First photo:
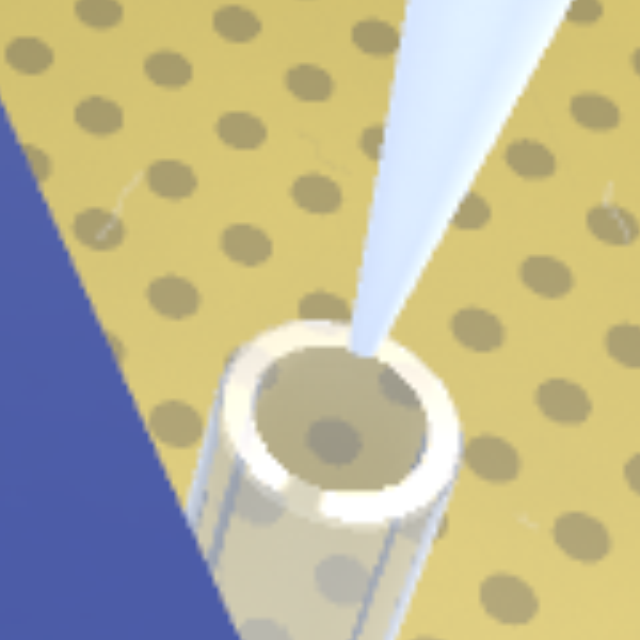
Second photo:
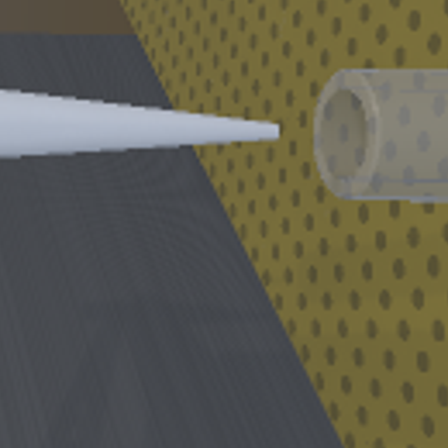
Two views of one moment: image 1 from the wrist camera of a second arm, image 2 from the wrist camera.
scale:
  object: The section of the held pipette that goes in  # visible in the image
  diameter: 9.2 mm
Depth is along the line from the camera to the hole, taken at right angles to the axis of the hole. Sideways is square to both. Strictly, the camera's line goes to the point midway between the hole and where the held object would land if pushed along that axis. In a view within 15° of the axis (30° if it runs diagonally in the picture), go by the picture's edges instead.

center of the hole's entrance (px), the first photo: (340, 418)
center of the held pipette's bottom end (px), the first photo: (363, 345)
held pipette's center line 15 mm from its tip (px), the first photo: (415, 195)
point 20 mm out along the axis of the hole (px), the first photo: (401, 227)
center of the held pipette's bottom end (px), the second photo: (276, 131)
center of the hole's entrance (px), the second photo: (342, 134)
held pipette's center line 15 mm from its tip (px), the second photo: (150, 127)
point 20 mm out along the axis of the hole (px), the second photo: (174, 130)
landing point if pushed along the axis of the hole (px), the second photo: (342, 132)
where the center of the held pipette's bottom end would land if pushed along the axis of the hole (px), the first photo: (340, 416)
